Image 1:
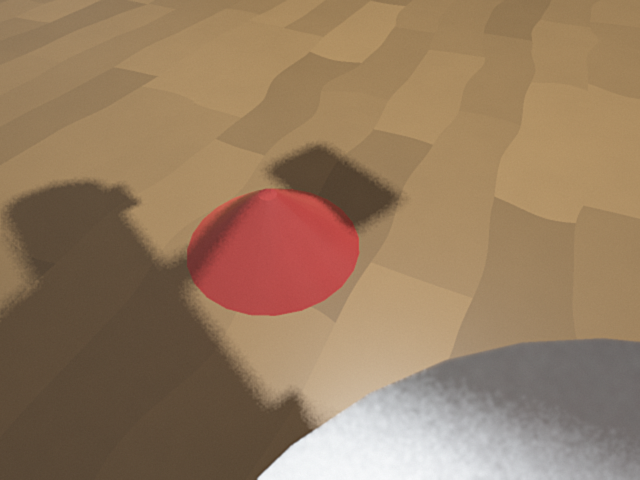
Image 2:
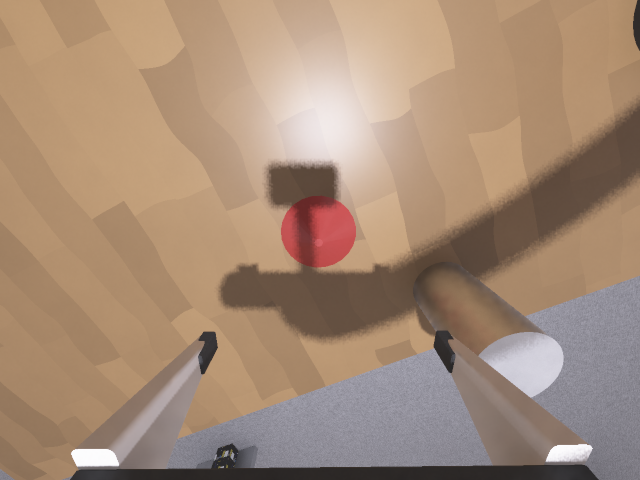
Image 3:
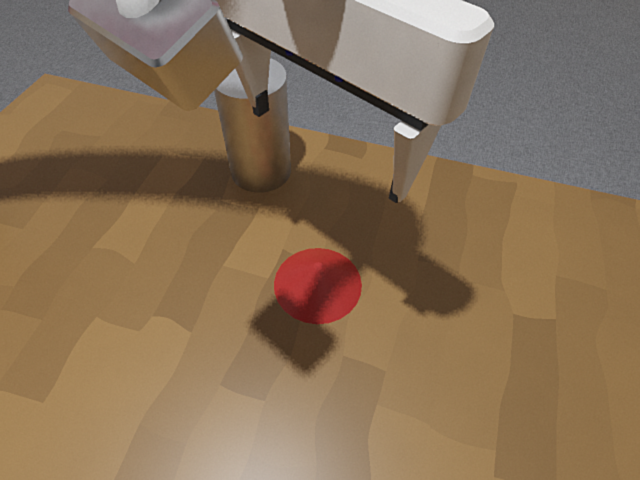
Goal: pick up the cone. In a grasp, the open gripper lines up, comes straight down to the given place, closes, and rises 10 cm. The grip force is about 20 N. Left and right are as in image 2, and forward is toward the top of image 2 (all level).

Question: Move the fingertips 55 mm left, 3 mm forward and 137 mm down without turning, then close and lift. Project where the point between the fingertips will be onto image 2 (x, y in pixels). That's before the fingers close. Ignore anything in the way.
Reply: (266, 242)

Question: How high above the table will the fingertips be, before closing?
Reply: 18 mm

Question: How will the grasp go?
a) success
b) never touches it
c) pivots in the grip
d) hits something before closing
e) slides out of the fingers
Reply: d
